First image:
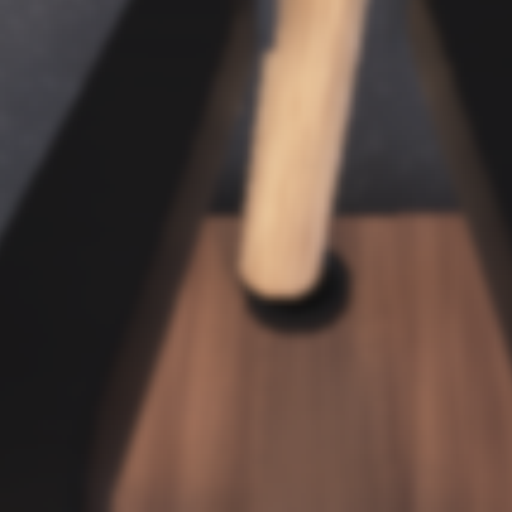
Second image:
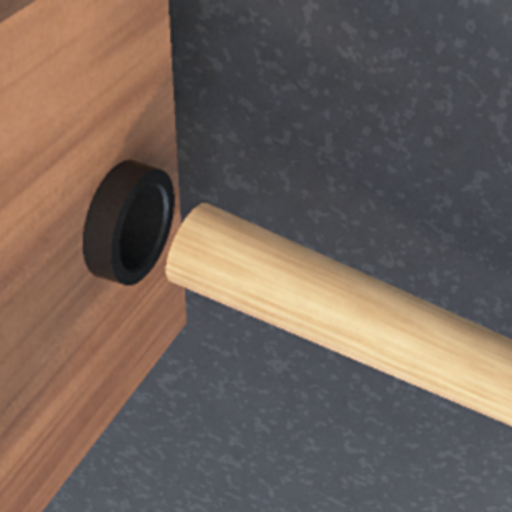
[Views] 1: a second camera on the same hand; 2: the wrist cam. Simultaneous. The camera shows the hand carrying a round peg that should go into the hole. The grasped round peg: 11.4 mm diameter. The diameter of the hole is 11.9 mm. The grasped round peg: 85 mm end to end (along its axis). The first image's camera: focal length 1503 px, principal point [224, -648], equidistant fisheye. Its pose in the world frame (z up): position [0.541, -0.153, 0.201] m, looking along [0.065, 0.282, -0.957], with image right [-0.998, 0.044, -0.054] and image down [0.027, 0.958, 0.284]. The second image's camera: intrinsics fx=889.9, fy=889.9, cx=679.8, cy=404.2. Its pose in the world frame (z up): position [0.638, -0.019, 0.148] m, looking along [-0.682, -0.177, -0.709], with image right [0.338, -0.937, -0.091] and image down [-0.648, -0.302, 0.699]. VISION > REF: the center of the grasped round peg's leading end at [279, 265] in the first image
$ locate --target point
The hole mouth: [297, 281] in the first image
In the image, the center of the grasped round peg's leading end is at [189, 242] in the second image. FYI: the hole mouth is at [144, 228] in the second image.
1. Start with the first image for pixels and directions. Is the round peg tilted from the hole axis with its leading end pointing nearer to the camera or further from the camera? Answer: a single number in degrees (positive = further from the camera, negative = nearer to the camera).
+3
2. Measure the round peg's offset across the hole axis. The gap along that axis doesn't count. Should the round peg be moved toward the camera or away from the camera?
away from the camera
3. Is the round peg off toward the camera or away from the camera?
toward the camera
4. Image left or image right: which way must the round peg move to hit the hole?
Image right
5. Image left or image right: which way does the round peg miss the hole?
Image left
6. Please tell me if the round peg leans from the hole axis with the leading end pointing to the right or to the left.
Left
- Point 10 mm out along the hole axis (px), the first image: [296, 240]
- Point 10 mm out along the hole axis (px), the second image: [220, 252]
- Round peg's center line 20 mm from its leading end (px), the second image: [336, 306]
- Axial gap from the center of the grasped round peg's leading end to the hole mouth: 7.1 mm
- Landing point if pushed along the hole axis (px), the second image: [133, 224]
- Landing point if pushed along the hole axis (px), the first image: [280, 294]
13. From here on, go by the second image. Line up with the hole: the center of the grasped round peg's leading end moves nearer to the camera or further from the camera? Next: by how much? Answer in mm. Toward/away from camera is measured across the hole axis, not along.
3.5 mm further
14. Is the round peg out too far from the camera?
No
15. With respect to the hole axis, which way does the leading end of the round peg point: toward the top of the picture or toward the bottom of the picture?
Up
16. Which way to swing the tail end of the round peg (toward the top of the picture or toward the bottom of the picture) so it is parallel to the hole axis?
Up
